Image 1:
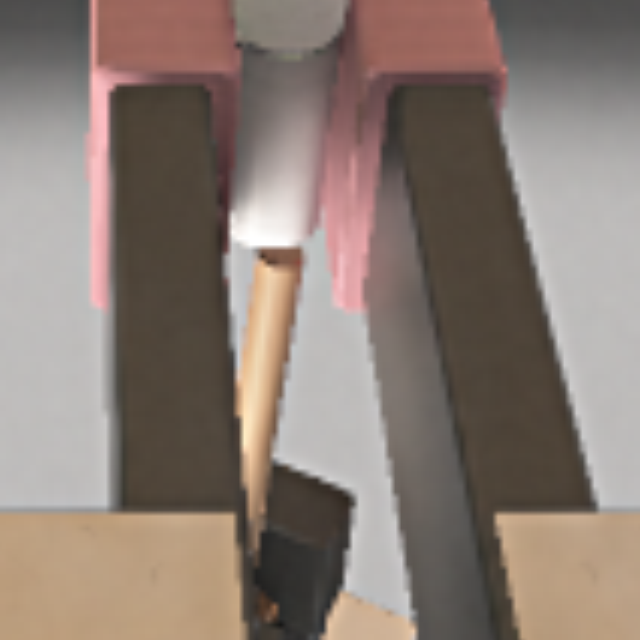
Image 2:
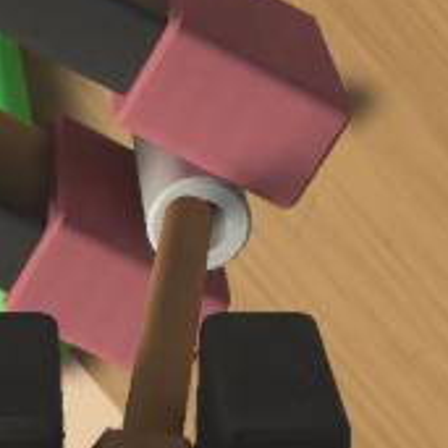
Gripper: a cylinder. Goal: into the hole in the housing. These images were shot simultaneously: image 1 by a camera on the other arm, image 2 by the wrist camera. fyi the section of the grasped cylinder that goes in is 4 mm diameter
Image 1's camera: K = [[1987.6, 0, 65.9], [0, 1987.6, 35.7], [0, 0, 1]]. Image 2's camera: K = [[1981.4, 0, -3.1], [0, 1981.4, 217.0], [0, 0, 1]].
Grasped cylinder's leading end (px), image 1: (281, 251)
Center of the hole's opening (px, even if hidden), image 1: (268, 214)
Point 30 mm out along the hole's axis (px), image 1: (246, 443)
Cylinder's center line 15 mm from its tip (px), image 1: (260, 387)
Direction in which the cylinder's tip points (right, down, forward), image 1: [0.06, -0.85, -0.53]
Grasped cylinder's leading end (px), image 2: (188, 217)
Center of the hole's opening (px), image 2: (200, 226)
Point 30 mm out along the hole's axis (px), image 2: (240, 408)
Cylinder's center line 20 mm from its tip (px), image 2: (169, 327)
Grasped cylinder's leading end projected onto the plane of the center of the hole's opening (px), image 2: (185, 205)
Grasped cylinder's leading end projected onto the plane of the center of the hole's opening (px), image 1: (283, 231)
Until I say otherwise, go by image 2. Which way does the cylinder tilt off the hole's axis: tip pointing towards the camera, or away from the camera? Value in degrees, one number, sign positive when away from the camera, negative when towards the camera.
3
